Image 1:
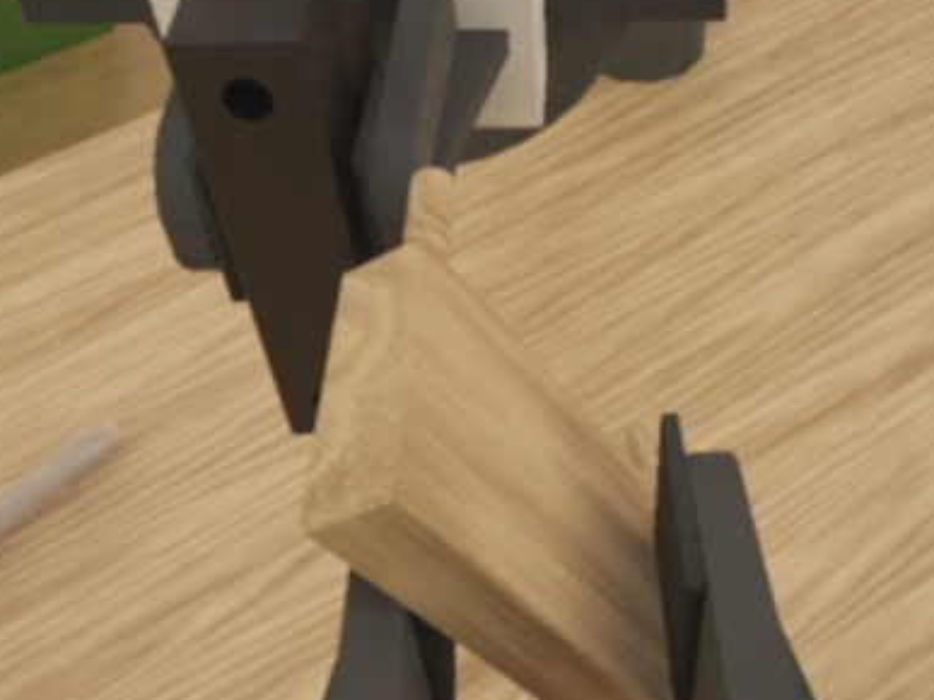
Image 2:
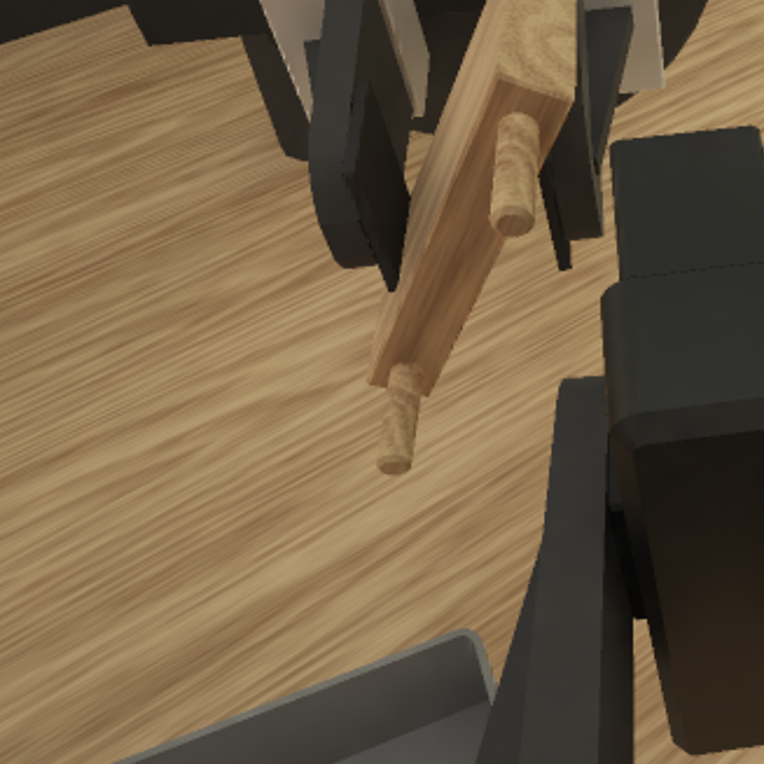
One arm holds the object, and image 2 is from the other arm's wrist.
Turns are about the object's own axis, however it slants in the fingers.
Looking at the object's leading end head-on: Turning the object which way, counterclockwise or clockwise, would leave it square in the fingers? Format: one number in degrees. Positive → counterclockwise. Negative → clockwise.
29

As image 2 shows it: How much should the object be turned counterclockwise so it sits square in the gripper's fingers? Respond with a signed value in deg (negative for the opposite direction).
29

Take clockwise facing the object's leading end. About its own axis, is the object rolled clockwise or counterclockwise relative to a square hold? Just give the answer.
Clockwise
